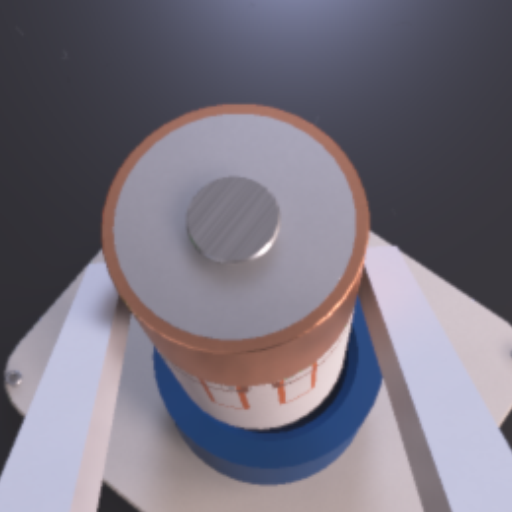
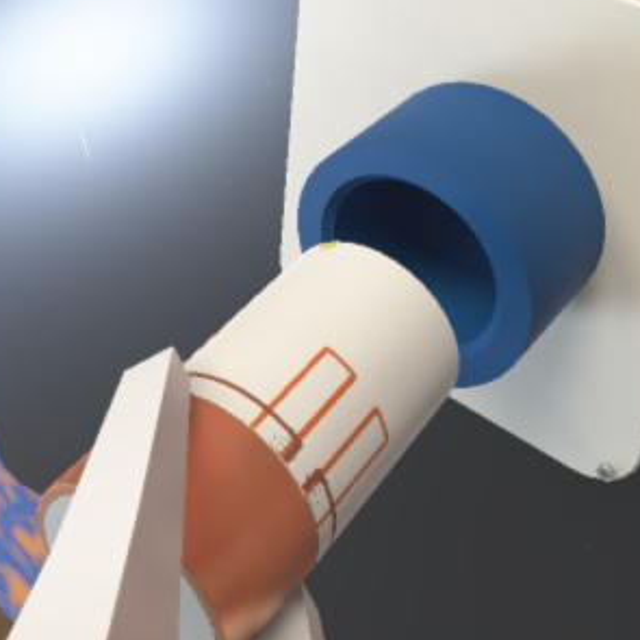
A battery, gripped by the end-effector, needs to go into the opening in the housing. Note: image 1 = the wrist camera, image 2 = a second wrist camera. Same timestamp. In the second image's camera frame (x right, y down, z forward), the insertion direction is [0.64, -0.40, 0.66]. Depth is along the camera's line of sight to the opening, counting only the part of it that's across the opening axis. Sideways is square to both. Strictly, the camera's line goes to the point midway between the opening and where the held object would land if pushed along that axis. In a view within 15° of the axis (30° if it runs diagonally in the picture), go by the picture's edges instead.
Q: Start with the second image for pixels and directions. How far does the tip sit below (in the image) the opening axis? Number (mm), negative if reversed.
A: 3.1

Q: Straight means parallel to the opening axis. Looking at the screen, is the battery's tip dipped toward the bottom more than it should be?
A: No

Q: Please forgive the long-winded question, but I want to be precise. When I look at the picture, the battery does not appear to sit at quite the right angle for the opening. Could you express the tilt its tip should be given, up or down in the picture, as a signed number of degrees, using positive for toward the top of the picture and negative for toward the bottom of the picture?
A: -3.2°

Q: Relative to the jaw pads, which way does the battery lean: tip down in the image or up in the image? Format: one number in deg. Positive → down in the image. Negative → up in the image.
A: -2.6

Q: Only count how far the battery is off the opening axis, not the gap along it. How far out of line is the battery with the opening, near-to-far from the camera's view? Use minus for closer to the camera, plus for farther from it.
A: -1.5 mm
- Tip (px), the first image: (257, 342)
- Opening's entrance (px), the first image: (268, 351)
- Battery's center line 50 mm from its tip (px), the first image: (239, 252)
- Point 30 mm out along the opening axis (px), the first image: (269, 305)
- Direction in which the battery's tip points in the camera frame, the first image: [0.07, 0.30, 0.95]
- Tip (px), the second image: (371, 326)
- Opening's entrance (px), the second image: (405, 269)
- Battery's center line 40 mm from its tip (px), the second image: (225, 484)
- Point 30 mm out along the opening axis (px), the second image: (303, 362)
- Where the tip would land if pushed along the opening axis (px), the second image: (422, 278)
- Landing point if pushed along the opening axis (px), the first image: (258, 364)
